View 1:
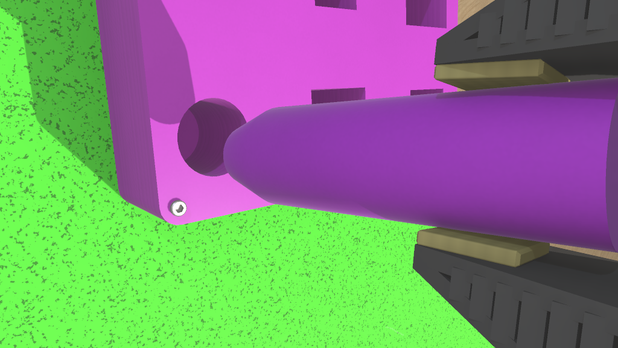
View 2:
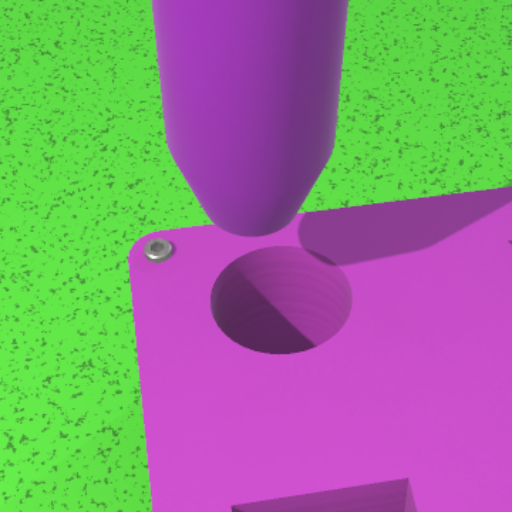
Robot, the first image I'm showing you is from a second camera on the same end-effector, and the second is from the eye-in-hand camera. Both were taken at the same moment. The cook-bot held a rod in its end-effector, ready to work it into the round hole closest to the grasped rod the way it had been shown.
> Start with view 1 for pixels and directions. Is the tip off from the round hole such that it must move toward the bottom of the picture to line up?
No
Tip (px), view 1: (246, 155)
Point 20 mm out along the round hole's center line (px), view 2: (276, 215)
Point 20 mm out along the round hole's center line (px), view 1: (247, 140)
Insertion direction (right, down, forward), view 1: [-0.62, -0.11, 0.78]
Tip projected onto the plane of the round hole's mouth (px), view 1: (210, 149)
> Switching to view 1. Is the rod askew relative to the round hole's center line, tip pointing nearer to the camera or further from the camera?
Nearer
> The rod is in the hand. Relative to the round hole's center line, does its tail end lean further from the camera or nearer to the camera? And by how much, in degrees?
Further, 7°
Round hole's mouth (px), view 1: (215, 137)
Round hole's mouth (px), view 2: (281, 298)
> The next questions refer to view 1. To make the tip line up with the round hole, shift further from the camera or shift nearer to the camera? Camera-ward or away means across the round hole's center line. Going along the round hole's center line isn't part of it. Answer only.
Further
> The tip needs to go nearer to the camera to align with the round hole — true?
No
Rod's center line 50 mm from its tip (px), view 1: (400, 159)
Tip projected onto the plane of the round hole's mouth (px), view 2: (259, 292)
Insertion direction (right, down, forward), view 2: [-0.01, 0.57, 0.82]
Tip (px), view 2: (251, 196)
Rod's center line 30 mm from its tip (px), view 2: (250, 51)
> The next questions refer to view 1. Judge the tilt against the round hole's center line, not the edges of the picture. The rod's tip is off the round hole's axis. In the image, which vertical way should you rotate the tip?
Up
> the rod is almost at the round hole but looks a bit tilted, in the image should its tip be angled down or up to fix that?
its tip should be angled up.
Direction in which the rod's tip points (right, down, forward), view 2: [-0.07, 0.47, 0.88]
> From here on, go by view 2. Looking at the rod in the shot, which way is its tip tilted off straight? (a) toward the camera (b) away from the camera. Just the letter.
b
